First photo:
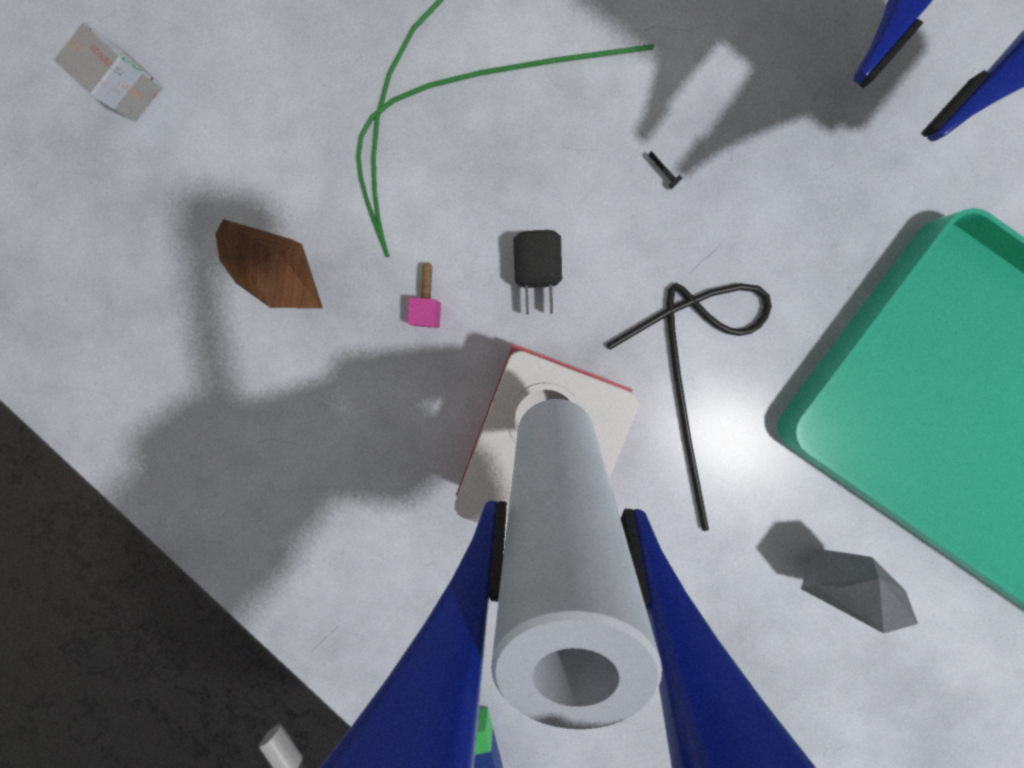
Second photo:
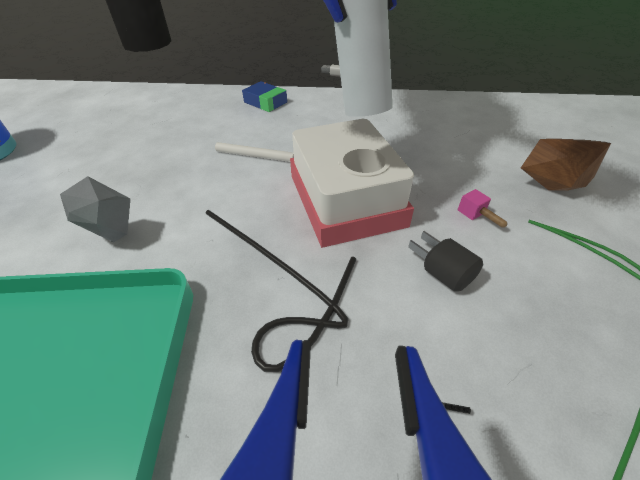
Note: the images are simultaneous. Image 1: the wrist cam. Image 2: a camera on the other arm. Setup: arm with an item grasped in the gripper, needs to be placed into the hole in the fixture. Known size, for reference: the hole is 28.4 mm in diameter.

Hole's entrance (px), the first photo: (545, 420)
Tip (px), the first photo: (555, 434)
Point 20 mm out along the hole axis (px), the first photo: (548, 429)
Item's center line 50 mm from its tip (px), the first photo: (563, 533)
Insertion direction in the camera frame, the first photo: [0.03, -0.07, 1.00]
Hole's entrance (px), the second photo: (364, 160)
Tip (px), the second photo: (368, 109)
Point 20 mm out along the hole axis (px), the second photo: (366, 133)
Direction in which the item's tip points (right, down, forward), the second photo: [0.17, 0.84, 0.51]
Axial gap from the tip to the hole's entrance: 36 mm
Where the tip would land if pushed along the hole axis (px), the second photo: (363, 162)
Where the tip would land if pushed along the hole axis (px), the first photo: (549, 418)
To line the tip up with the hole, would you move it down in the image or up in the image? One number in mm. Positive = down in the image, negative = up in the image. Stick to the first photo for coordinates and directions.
1
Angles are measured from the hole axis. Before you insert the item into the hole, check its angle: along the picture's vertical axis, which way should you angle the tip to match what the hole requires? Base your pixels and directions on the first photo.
Down
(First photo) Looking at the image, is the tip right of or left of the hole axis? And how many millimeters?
Right, 2 mm
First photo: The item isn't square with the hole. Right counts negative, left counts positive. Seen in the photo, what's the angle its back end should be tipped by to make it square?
-2°
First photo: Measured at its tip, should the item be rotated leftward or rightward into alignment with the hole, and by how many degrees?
Leftward, 2°
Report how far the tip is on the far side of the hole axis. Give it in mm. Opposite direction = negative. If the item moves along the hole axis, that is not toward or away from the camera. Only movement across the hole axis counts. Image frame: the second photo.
-2
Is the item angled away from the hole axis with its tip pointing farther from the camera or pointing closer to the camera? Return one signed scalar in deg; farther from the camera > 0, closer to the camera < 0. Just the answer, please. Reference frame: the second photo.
-13
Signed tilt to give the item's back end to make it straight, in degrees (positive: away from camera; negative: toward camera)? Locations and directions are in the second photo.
-13°
